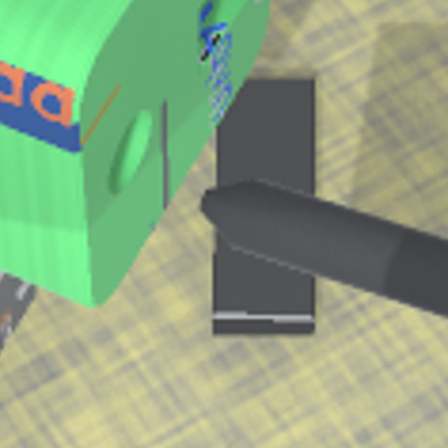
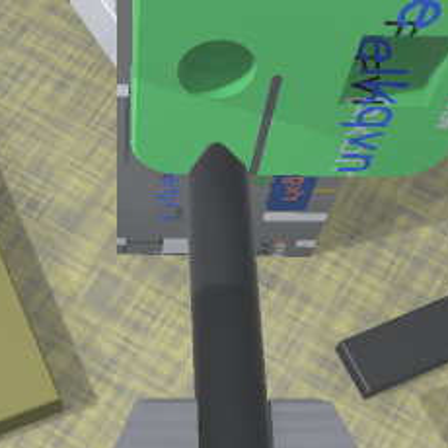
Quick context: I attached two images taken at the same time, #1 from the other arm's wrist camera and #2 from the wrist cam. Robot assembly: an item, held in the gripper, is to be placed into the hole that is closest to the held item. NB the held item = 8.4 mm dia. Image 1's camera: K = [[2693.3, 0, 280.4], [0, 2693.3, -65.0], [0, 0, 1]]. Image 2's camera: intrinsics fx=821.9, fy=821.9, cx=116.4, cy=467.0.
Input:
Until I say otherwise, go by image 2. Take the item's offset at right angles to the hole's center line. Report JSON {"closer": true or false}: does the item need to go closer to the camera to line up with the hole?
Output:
{"closer": true}
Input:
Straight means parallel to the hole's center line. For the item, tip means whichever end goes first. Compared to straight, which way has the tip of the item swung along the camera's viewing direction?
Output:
Away from the camera
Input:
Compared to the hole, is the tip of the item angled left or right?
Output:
Left.
